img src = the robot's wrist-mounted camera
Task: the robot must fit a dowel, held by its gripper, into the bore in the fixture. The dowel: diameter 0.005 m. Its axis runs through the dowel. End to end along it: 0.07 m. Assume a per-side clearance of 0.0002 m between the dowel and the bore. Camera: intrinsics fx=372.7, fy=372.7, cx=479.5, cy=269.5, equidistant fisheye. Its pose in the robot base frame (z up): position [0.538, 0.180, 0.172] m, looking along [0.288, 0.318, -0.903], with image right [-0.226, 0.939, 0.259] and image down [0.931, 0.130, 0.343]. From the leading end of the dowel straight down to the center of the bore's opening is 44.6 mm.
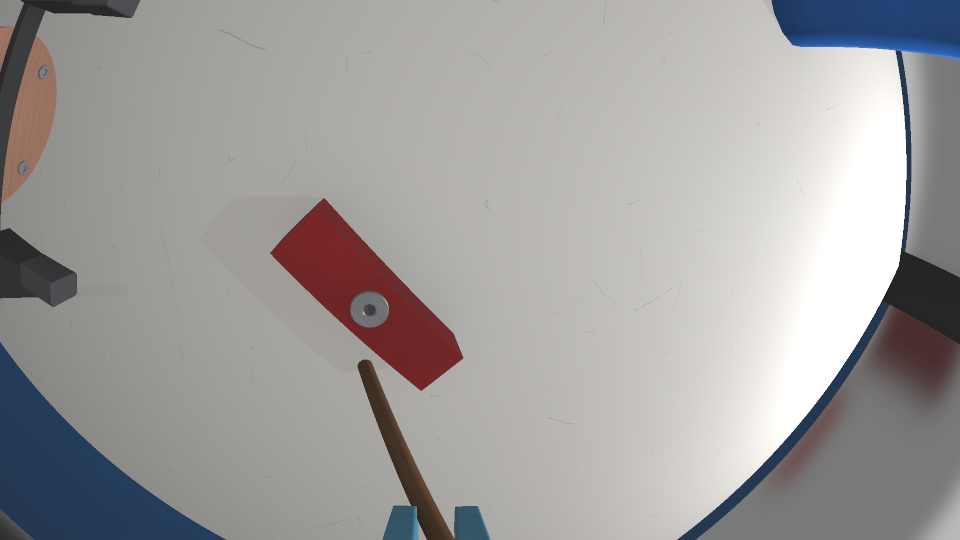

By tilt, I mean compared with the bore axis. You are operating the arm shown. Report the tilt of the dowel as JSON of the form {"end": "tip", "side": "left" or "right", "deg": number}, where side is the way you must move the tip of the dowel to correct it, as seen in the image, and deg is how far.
{"end": "tip", "side": "right", "deg": 12}
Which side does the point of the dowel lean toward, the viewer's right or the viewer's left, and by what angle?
The viewer's left, 12°
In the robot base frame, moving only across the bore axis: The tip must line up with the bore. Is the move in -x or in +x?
+x
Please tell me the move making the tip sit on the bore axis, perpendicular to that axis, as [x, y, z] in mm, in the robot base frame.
[2.3, 1.7, 0.0]
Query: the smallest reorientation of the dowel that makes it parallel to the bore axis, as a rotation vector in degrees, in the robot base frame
[12, 2, 0]
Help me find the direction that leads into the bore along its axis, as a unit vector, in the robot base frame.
[0.00, 0.00, -1.00]
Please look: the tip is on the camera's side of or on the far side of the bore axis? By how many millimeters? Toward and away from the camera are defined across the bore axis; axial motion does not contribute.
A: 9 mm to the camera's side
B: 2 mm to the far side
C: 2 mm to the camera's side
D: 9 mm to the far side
C
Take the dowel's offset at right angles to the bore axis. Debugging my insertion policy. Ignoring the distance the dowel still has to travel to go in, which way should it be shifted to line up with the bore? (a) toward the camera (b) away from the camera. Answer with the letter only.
b
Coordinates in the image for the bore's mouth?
[369, 310]
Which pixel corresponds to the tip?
[364, 364]
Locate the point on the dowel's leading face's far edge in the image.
[364, 369]
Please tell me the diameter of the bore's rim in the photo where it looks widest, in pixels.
12
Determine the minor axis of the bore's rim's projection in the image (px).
11
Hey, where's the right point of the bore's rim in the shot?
[375, 310]
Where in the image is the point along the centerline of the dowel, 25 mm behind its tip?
[383, 415]
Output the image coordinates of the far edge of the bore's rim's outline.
[369, 316]
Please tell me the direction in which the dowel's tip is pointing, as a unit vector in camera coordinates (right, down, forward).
[-0.45, -0.34, 0.83]
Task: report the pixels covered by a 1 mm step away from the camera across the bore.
2.1
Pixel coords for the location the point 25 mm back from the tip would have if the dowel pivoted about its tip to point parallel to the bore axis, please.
[365, 417]
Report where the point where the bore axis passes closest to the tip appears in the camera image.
[369, 371]
